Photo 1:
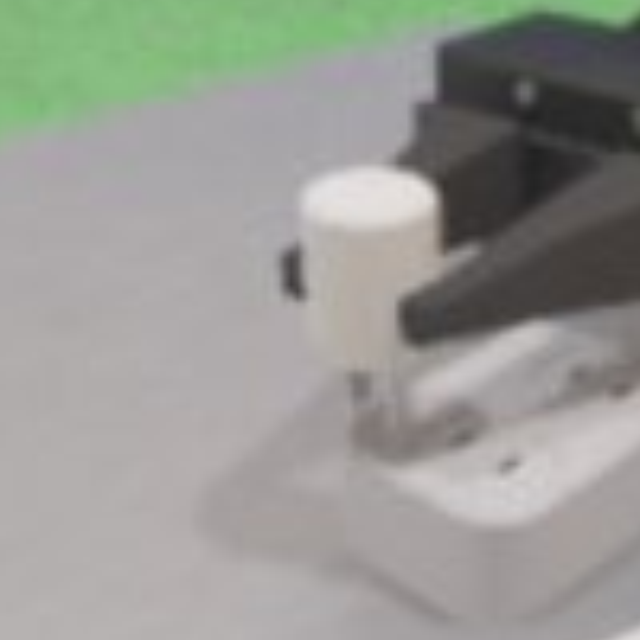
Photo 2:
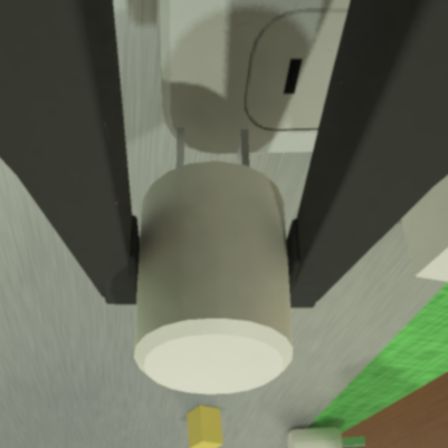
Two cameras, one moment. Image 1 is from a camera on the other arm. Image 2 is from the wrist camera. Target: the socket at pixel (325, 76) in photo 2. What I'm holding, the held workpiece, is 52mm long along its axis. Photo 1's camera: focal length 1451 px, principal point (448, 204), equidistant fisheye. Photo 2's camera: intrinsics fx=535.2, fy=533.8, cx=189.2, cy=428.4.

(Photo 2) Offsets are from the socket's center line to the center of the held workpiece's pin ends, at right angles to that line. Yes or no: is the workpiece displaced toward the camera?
No
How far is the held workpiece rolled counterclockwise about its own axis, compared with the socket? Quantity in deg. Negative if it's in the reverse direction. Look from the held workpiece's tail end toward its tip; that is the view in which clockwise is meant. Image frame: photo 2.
0
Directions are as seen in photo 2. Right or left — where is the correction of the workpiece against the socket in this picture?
Right
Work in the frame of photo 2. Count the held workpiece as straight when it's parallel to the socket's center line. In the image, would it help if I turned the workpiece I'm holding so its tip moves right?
No
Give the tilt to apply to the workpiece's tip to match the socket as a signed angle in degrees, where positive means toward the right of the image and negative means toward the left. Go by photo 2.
-4°
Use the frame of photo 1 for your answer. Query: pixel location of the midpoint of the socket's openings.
(486, 453)
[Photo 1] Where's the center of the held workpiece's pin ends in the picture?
(380, 415)
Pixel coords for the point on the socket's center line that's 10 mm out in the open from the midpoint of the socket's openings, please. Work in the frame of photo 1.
(488, 414)
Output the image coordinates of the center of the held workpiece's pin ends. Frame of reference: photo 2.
(211, 140)
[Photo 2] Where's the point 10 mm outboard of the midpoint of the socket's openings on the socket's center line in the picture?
(333, 114)
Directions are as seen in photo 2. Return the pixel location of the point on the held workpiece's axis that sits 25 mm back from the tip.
(212, 241)
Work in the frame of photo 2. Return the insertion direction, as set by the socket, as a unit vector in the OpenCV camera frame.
[-0.06, -0.94, 0.34]
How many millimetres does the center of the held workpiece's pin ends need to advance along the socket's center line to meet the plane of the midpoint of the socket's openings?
4.4 mm
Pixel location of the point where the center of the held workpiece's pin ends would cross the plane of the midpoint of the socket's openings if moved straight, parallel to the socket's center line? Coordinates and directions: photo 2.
(210, 124)
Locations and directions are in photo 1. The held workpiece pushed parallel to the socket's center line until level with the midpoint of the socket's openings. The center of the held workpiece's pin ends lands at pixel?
(380, 432)
